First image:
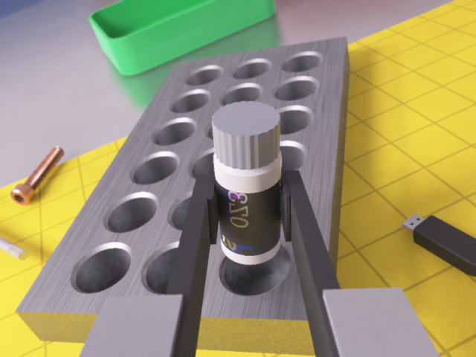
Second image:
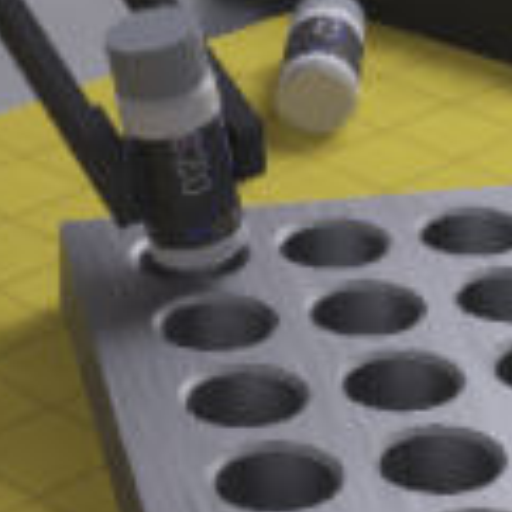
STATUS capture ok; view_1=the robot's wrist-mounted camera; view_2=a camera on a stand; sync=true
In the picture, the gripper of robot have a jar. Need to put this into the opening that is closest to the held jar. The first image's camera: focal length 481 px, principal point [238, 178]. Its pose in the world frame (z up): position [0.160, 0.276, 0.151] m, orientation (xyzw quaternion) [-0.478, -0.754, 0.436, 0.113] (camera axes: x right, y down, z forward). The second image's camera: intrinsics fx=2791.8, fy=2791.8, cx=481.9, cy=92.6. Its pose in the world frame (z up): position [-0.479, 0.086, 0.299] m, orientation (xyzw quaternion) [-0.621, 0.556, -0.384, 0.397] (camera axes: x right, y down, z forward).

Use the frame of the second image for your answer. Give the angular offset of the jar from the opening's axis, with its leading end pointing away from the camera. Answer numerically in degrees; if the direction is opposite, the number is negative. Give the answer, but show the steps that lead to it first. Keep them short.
If it were straight, the jar would be seen about 64° from end-on
It's seen about 60° from end-on
Its tail end leans 64 - 60 = 4° closer to the camera, so its leading end points farther from the camera
Answer: +4
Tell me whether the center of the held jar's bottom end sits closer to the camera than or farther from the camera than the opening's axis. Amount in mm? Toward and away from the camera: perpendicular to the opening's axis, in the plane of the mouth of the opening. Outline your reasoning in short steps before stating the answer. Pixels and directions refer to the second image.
The second image: leading end at [201, 248], opening at [190, 254]
The first image: leading end at [250, 246], opening at [254, 266]
Let g be the gap along the axis, d the offset away from the second image's camera, and s the offset to the right in the second image
s ≈ 2.4 mm
In the second image it looks 1.3 mm out along the axis: 0.9 g + 0.44 d = 1.3
In the first image it looks 7.3 mm out along the axis: 0.68 g - 0.6 d + 0.41 s = 7.3
Solving: g = 4.2 mm, d = -5.7 mm
Answer: 5.7 mm closer
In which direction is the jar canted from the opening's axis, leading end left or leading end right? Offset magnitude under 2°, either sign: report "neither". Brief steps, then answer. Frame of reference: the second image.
Leading end at [201, 248]
50 mm back along its center line: [155, 50]
If it were straight, that would be at [200, 38]
The difference has a component of 44.6 px left
At about 4.72 px/mm, that's 44.6 / 4.72 = 9.4 mm
Its tail end leans asin(9.4 / 50) = 11° that way, so its leading end points right
Answer: Right
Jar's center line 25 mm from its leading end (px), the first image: [248, 194]
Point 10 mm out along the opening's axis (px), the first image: [247, 247]
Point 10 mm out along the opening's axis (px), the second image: [189, 214]
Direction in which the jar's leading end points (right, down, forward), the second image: [0.15, 0.87, 0.47]
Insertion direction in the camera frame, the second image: [-0.04, 0.92, 0.39]
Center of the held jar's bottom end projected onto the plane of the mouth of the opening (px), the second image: [201, 265]
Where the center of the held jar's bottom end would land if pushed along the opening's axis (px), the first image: [253, 253]
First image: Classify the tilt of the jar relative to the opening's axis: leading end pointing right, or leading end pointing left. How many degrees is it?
11° left
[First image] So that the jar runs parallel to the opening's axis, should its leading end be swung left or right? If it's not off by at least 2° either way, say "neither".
Right
